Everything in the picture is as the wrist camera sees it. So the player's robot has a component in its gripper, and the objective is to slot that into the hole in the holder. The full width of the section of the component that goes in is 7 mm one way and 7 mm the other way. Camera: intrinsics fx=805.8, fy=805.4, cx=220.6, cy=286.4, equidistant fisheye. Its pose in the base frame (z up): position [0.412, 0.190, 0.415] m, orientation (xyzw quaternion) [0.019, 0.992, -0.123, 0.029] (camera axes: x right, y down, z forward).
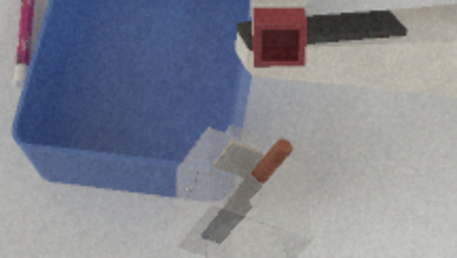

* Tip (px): (237, 141)
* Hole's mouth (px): (280, 46)
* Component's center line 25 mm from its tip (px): (245, 243)
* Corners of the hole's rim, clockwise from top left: (261, 30), (299, 30), (298, 61), (261, 62)
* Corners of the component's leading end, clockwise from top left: (230, 123), (262, 135), (244, 158), (212, 147)
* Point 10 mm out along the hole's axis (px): (283, 71)
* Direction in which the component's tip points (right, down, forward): [-0.04, -0.81, 0.58]
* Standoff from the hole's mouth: 27.1 mm
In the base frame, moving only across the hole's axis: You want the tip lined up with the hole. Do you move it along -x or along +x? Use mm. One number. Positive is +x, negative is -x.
-9.7
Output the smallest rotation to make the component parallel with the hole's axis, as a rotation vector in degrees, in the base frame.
[6, 1, -2]
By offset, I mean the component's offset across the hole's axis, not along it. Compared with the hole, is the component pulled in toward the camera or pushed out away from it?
Pushed out
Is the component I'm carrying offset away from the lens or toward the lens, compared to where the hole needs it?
It's offset away from the lens.
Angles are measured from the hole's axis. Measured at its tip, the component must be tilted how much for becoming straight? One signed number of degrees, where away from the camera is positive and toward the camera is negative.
+6°
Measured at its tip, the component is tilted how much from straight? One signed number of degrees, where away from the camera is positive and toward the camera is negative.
-6°
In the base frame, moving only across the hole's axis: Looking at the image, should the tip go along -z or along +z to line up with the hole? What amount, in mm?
+z, 3.9 mm
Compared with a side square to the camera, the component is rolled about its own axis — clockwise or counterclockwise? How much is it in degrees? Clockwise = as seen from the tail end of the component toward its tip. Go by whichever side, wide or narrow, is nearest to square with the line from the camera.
Clockwise, 33°
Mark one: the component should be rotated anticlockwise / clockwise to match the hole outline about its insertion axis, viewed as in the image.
anticlockwise
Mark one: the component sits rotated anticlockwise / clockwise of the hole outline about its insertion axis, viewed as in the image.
clockwise
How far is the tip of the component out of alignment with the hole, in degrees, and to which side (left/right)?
2 degrees, left
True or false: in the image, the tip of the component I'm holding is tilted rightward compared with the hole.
False
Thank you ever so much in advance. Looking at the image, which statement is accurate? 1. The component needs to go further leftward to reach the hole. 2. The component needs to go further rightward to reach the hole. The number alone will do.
2
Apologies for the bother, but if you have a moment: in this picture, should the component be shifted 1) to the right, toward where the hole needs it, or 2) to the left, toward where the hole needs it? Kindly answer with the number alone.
1
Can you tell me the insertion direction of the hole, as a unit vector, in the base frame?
[0.00, -0.88, -0.47]
